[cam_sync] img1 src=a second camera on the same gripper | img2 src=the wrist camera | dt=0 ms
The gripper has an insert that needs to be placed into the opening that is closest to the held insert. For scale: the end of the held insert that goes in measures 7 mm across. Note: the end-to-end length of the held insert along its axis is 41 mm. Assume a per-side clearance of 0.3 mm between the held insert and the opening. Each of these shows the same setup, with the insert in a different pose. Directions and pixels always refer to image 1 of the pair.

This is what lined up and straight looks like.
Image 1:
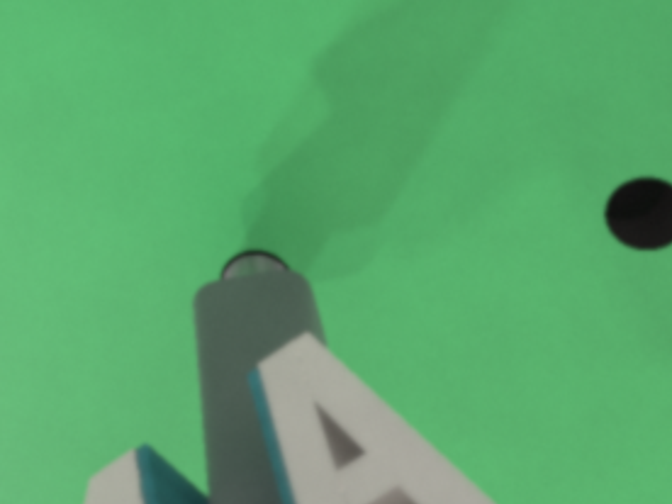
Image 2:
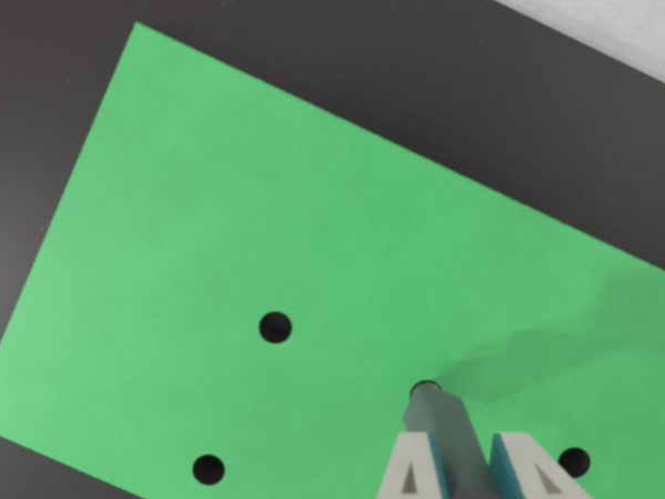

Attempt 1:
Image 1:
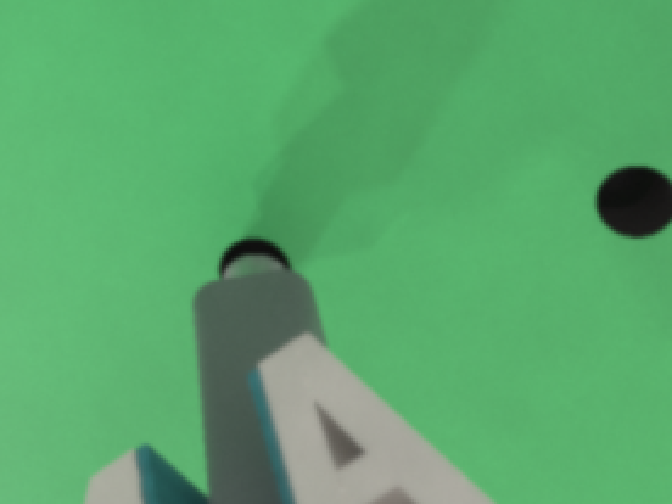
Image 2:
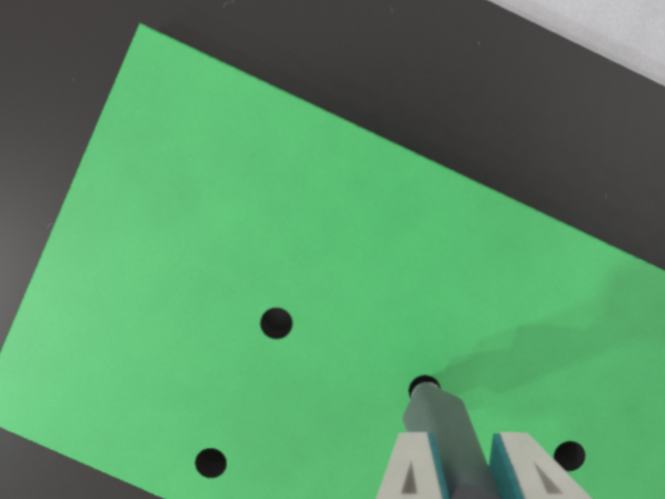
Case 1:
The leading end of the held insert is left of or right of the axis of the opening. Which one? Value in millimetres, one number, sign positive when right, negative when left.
0.1
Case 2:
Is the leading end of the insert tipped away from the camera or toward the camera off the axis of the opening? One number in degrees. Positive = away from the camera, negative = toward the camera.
0
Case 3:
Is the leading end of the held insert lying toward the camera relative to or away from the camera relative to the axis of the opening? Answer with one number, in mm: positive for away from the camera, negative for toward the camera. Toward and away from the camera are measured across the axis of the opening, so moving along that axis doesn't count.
0.2
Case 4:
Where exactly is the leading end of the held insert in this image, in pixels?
[256, 285]
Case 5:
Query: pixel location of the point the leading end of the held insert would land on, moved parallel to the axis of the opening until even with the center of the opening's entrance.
[256, 273]

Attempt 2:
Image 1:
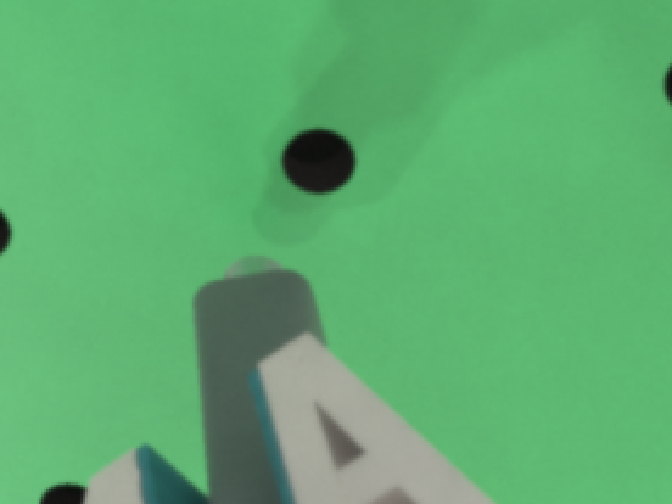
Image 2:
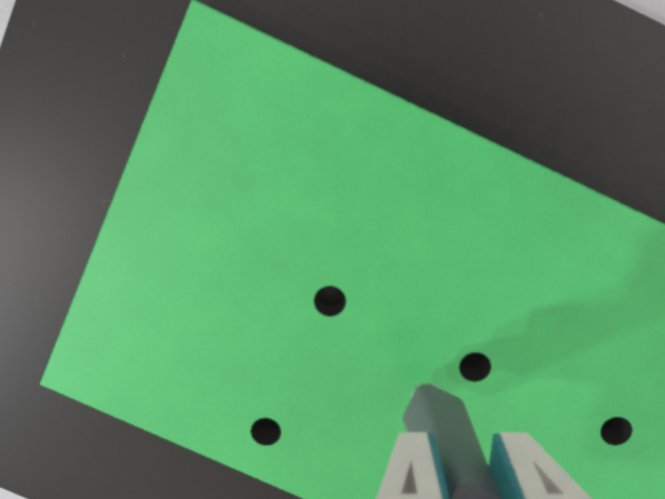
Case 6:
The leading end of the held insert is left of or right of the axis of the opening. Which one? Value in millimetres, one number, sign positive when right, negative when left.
-8.2
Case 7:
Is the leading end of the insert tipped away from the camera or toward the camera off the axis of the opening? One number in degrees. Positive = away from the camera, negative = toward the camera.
5
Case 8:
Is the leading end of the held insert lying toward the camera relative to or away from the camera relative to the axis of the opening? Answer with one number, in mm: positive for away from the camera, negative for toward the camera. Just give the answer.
9.6
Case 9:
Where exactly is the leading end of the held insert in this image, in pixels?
[257, 285]
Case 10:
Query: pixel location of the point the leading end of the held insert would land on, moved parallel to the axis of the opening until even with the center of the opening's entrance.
[253, 253]
